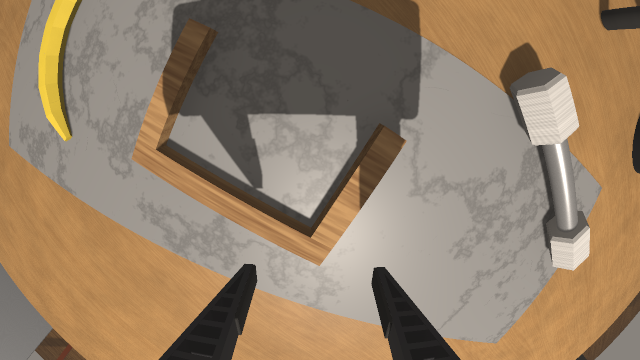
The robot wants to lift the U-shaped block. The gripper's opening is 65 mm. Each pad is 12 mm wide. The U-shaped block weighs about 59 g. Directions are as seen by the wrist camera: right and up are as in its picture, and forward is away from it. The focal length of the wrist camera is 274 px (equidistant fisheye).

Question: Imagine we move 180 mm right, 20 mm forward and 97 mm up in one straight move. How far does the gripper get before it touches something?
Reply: About 160 mm

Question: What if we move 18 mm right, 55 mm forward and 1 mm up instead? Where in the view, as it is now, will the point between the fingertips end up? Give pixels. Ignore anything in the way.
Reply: [340, 249]

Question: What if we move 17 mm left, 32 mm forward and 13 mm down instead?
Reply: [290, 276]

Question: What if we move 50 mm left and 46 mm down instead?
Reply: [235, 338]

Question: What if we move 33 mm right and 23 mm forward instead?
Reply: [366, 262]

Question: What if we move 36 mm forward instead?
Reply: [315, 257]

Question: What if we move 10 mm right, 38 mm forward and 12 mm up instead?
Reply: [330, 240]

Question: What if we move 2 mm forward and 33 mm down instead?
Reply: [314, 324]
